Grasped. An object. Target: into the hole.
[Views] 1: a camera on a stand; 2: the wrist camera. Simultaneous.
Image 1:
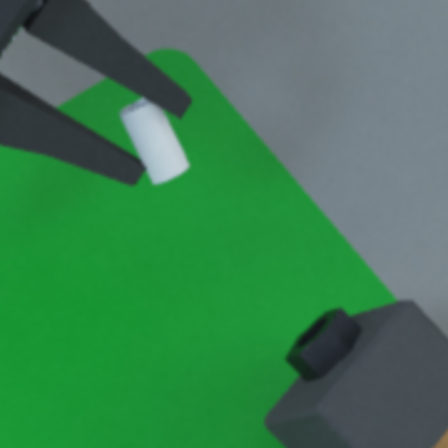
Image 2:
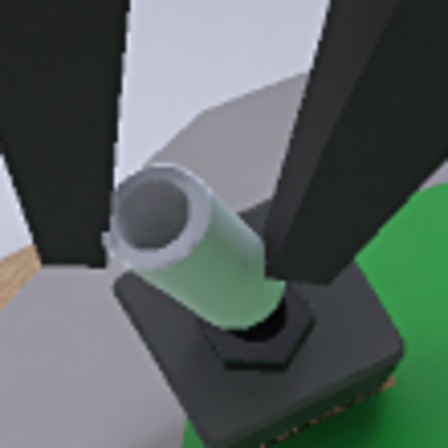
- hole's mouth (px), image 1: (312, 332)
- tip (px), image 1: (170, 173)
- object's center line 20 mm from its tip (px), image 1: (139, 108)
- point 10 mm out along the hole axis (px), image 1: (286, 305)
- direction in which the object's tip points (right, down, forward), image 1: [0.42, 0.90, 0.11]
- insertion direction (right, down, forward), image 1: [0.68, 0.73, 0.07]
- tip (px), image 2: (236, 283)
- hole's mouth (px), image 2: (254, 312)
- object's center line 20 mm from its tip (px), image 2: (157, 219)
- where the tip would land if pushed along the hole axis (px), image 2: (252, 371)
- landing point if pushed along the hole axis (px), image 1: (311, 321)
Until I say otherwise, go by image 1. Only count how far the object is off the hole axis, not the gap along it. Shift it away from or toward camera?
Toward
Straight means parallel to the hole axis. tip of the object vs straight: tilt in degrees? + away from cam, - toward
+5°
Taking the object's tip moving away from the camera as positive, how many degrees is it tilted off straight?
5°
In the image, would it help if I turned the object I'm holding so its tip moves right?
Yes
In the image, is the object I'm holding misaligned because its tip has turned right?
No
